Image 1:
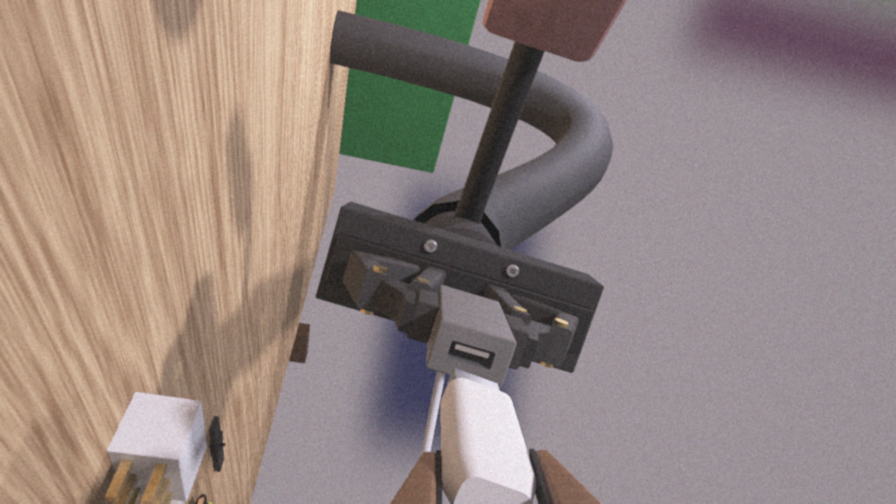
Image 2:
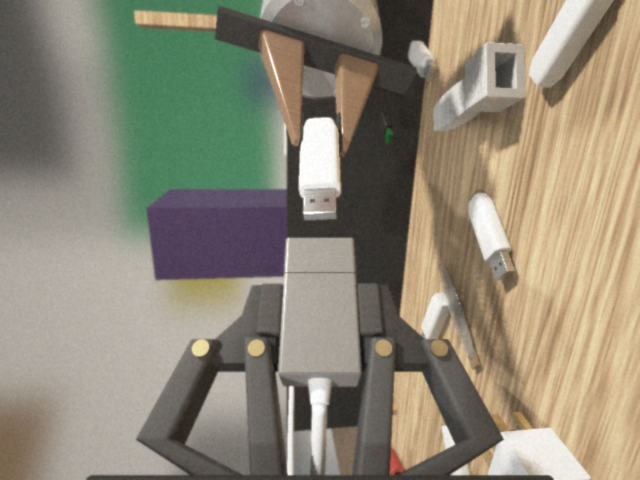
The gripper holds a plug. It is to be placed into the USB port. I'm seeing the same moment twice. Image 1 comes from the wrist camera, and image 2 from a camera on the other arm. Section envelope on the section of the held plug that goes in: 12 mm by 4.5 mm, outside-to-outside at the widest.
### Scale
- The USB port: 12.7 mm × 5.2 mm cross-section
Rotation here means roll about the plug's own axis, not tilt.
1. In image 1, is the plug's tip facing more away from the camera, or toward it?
away
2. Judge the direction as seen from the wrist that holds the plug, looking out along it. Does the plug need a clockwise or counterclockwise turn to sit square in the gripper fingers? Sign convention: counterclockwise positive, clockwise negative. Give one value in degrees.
22
